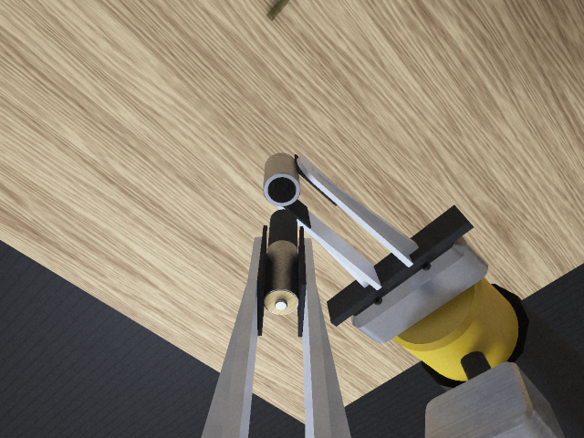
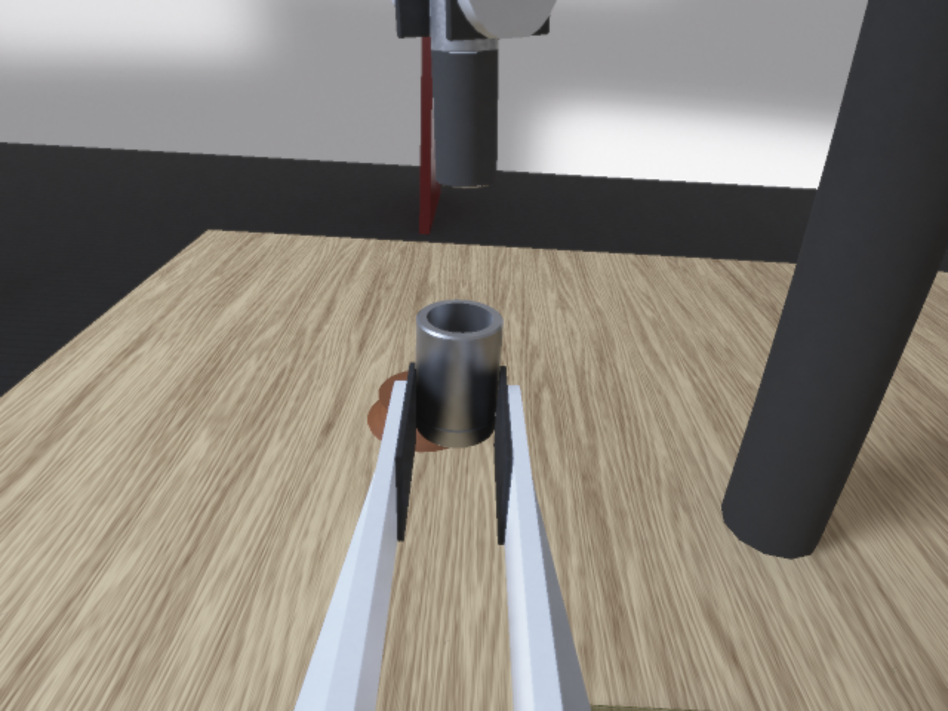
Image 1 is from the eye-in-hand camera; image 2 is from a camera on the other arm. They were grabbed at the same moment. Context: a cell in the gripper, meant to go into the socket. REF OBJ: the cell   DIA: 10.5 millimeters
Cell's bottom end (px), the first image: (283, 220)
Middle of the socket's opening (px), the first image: (281, 190)
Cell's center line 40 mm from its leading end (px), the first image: (281, 292)
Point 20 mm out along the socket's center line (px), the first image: (282, 212)
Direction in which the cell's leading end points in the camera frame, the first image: [0.01, -0.52, 0.85]
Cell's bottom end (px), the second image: (466, 181)
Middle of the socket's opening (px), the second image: (460, 317)
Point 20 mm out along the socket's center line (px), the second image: (464, 216)
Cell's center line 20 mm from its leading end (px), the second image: (464, 52)
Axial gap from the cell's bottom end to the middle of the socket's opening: 26.3 mm
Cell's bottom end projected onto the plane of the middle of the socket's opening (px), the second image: (460, 318)
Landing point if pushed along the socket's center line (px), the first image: (282, 190)
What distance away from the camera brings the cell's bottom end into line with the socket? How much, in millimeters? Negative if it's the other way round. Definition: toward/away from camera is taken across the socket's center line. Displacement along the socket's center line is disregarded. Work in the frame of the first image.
-0.1
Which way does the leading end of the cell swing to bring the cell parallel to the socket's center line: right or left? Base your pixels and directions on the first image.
Left
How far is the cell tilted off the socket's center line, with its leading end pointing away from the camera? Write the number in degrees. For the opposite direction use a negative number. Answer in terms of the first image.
-2
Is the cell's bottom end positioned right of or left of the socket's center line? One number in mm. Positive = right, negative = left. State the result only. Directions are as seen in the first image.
0.3
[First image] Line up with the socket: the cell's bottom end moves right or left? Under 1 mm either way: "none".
none
